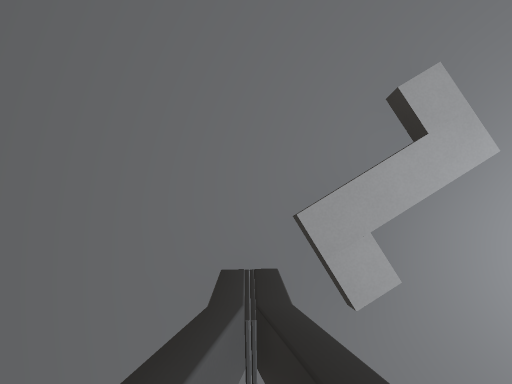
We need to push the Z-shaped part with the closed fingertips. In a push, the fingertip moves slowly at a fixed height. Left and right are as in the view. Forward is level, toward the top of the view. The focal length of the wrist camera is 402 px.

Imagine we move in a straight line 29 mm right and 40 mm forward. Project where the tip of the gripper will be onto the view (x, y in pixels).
[331, 179]

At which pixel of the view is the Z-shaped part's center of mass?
[393, 184]

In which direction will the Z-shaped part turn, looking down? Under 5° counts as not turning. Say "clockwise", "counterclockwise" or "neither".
clockwise
